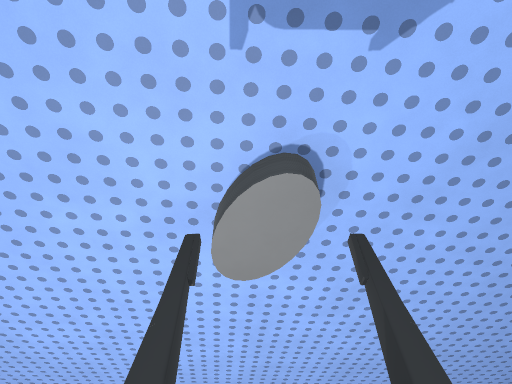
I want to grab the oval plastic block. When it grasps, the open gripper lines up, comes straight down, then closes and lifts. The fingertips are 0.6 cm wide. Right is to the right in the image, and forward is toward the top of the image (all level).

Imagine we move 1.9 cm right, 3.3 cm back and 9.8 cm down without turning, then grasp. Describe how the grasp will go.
It slips out as the fingers close.

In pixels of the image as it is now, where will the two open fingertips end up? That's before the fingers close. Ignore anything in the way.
(248, 161) and (332, 161)

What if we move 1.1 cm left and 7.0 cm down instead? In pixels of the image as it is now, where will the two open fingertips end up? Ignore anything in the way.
(196, 144) and (301, 145)

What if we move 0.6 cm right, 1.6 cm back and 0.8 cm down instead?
(218, 245) and (349, 245)

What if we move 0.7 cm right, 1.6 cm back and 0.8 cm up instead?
(220, 276) and (362, 275)

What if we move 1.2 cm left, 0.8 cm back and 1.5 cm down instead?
(181, 224) and (311, 223)
